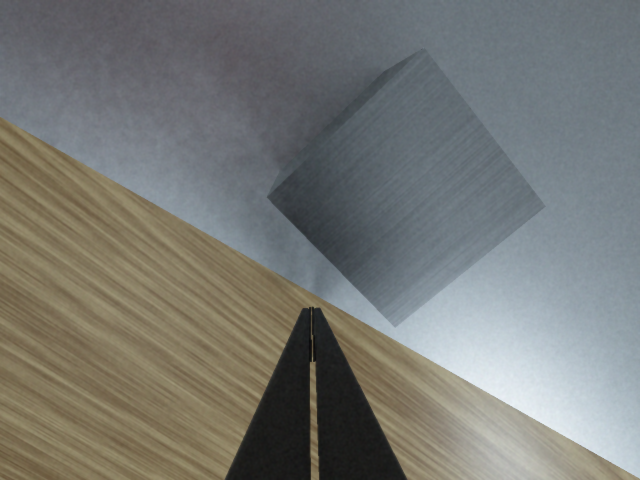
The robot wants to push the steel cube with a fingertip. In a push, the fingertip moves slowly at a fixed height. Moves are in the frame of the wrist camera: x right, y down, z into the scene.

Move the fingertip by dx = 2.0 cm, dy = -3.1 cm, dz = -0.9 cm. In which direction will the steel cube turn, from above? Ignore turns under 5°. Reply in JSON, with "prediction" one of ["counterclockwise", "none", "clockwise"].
{"prediction": "counterclockwise"}
